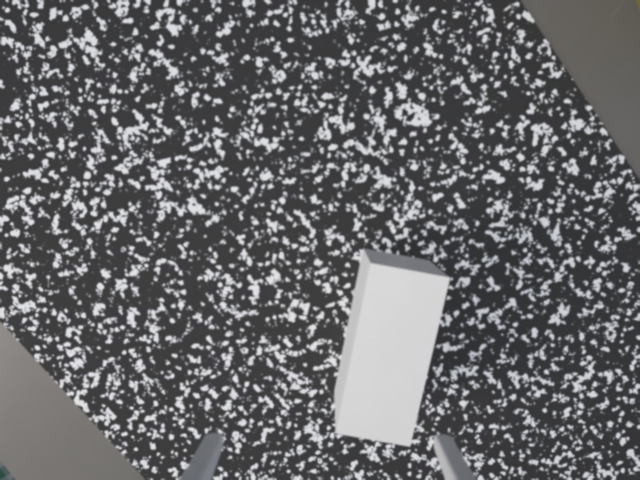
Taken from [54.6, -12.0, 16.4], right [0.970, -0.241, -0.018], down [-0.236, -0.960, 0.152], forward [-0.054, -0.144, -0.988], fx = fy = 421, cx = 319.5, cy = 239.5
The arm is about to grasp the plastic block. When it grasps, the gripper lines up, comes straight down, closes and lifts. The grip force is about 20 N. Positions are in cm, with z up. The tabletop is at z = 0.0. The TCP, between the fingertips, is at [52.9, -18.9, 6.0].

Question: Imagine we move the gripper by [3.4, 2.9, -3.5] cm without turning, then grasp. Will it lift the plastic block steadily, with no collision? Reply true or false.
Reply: true

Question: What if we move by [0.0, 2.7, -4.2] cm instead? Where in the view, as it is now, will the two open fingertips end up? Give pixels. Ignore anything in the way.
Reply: [231, 300] and [389, 300]

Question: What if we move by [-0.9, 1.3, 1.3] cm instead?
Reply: [157, 434] and [398, 435]
